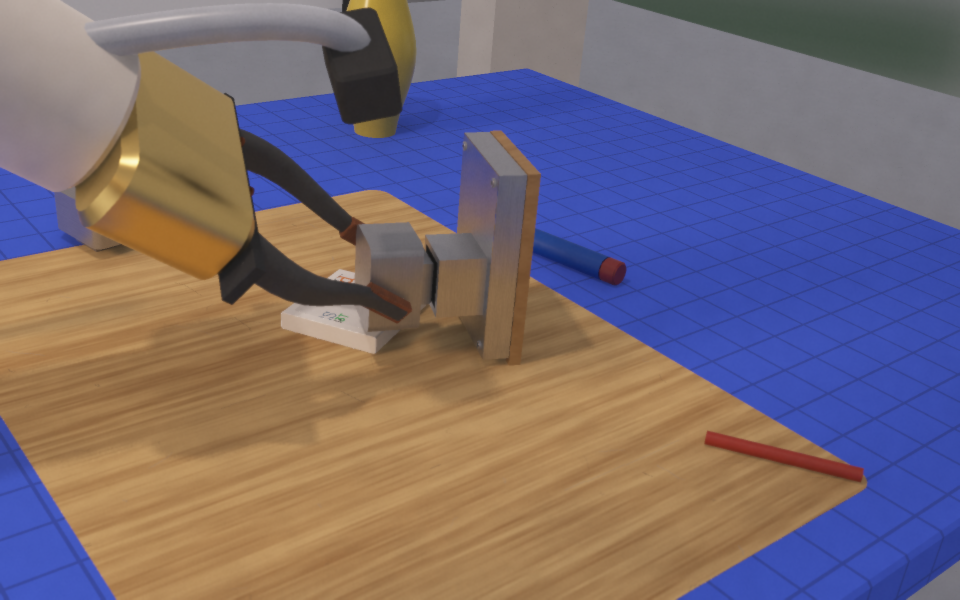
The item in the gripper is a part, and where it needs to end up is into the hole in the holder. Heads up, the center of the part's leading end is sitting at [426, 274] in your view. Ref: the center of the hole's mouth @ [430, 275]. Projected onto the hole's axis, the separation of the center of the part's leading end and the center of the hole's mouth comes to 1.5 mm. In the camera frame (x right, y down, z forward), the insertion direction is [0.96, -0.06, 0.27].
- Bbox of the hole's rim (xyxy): [424, 245, 437, 306]
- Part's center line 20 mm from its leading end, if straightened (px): [387, 276]
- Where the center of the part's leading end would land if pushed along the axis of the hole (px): [429, 274]
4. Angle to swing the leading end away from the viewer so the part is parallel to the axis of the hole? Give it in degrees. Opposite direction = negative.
-2
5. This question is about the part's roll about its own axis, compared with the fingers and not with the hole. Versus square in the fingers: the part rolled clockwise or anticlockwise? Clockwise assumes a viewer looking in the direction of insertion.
Anticlockwise
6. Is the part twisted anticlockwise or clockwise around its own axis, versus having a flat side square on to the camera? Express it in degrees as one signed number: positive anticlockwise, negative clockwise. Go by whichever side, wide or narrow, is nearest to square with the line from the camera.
-27
